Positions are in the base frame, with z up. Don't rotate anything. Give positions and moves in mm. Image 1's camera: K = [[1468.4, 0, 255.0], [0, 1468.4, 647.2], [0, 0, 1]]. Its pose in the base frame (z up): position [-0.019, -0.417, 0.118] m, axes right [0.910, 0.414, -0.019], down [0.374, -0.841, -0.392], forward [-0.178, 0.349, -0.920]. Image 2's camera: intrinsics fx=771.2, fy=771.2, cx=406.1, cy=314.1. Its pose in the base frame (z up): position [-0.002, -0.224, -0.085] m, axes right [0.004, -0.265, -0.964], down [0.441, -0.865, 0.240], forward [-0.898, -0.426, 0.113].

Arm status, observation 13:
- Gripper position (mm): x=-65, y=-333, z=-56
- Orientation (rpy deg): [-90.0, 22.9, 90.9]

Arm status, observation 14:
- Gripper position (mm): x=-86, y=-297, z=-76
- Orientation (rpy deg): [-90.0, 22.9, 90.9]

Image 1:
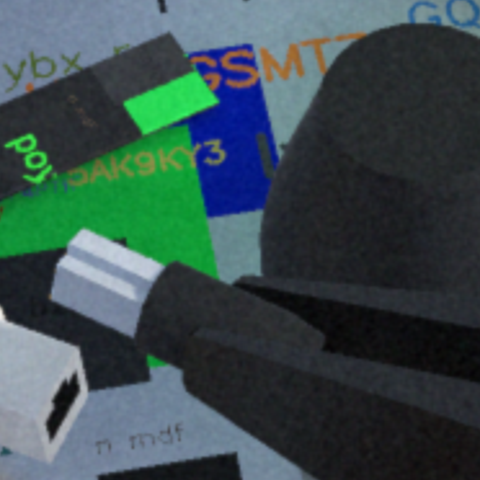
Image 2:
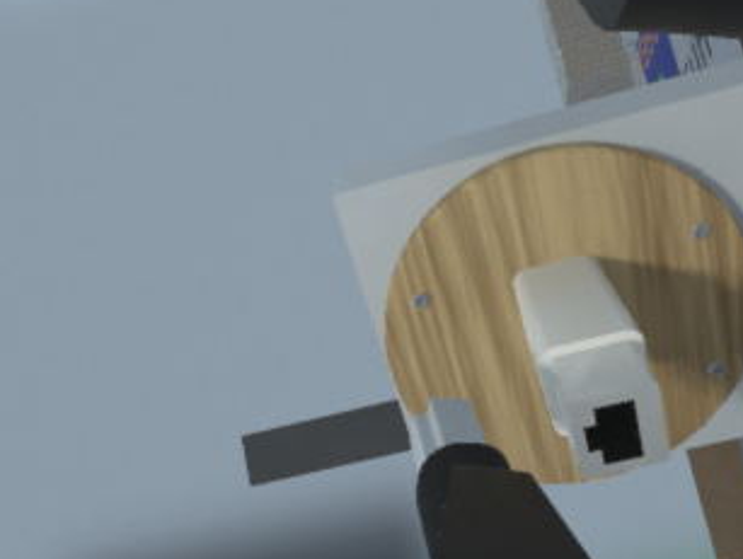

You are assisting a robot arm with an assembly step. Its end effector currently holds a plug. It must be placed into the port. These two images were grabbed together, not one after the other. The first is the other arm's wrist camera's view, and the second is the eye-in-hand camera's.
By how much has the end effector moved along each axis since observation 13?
x=-21, y=36, z=-20
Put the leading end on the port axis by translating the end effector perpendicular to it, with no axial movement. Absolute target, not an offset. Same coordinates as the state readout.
x=-86, y=-306, z=-104
